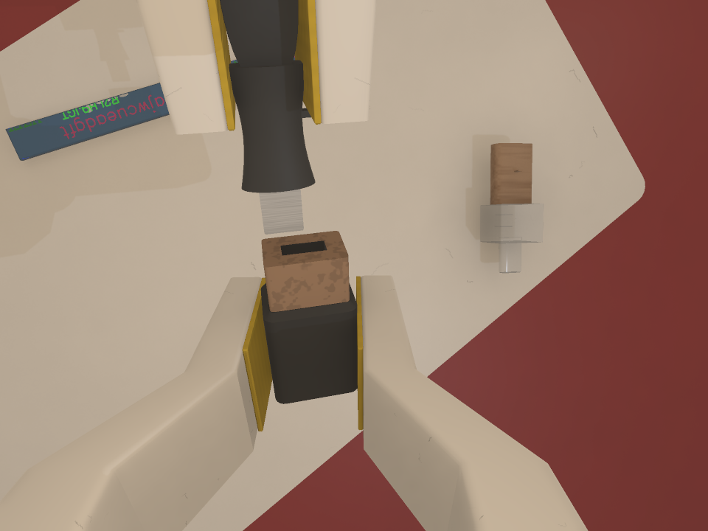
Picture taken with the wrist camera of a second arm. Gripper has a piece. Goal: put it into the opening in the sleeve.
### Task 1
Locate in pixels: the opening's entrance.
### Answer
(303, 247)
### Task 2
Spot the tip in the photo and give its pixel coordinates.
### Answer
(283, 229)
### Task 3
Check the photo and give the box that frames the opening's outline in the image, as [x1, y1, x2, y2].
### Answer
[280, 240, 327, 255]
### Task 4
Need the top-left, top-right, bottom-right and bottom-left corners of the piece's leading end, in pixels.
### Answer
(263, 228), (302, 224), (303, 230), (264, 234)
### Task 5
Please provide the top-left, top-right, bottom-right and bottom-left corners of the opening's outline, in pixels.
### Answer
(280, 245), (324, 240), (327, 250), (282, 255)
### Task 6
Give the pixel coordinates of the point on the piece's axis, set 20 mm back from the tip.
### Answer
(272, 125)
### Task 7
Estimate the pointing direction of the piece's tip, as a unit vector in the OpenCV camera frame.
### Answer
[0.02, 0.85, 0.53]
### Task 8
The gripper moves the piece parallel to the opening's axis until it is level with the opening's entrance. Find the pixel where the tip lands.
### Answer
(285, 241)
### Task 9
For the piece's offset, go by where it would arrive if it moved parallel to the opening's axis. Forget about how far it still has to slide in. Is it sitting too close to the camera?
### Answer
No
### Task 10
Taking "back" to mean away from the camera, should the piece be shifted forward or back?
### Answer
forward
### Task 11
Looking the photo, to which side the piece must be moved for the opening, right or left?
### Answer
Right
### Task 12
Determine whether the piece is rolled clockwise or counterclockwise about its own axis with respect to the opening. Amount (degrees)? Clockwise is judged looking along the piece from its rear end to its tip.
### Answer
0.0 degrees
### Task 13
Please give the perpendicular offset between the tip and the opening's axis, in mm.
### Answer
4.6
